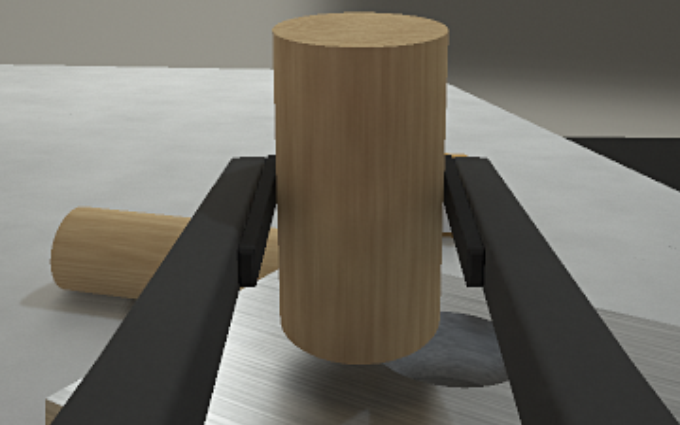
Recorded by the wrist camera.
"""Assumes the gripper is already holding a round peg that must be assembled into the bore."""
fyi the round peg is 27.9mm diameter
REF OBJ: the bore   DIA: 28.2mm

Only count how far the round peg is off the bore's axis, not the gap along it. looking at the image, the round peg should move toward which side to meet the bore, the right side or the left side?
the right side
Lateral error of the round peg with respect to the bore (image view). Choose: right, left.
Left
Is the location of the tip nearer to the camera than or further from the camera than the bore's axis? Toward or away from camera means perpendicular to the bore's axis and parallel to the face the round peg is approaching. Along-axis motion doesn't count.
Nearer
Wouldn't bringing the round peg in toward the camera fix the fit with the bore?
No
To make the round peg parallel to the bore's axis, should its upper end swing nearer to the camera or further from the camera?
Further
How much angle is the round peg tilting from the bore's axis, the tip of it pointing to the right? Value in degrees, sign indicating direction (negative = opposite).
1.1
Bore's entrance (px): (449,345)
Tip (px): (359,313)
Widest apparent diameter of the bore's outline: 160 px
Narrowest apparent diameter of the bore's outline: 74 px
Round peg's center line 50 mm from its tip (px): (360,33)
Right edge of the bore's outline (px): (529,351)
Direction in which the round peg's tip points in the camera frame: [0.00, 0.97, 0.23]
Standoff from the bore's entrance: 6.1 mm
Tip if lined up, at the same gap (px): (450,312)
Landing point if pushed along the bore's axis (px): (358,347)
